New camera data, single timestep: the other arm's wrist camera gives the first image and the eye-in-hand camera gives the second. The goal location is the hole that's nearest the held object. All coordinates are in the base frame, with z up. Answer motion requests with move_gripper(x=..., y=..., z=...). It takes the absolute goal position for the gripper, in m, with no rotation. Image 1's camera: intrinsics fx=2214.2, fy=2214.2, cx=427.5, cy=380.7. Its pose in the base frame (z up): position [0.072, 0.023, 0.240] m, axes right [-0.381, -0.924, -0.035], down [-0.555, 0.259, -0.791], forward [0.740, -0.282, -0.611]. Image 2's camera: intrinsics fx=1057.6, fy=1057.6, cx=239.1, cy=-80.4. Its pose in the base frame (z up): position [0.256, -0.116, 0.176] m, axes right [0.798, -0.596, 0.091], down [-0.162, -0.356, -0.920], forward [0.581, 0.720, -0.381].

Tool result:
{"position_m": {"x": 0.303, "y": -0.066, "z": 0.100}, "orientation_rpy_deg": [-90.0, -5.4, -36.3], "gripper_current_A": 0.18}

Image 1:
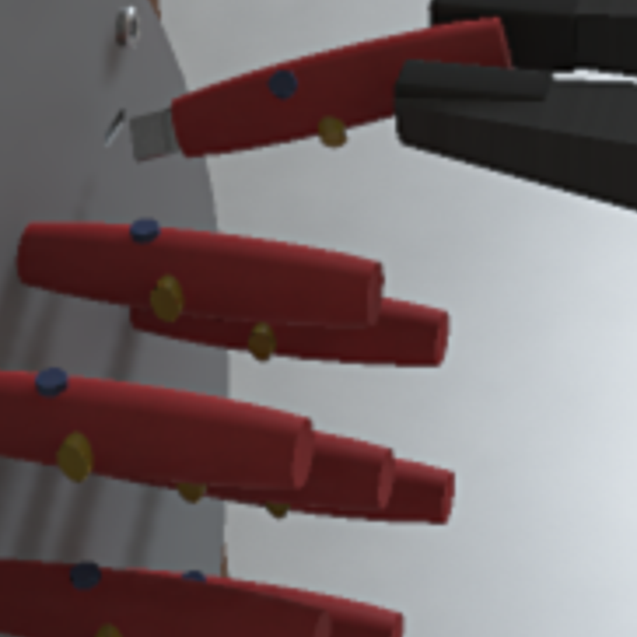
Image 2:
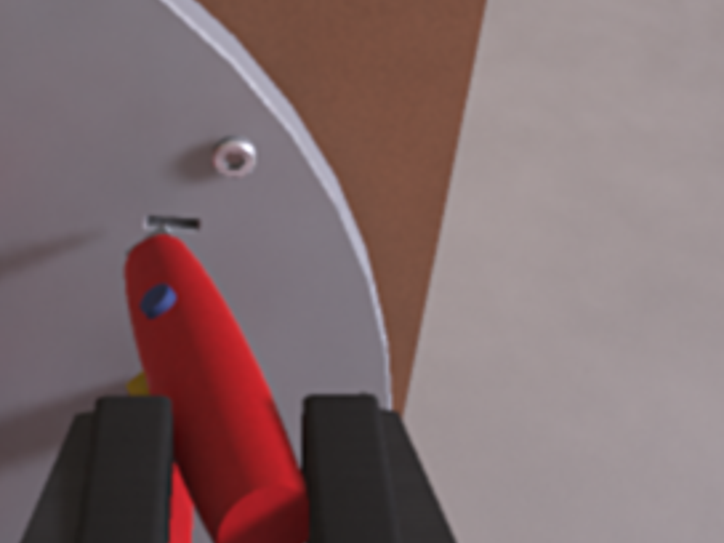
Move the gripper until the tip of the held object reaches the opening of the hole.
move_gripper(x=0.308, y=-0.065, z=0.100)
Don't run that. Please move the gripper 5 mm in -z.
move_gripper(x=0.303, y=-0.066, z=0.095)
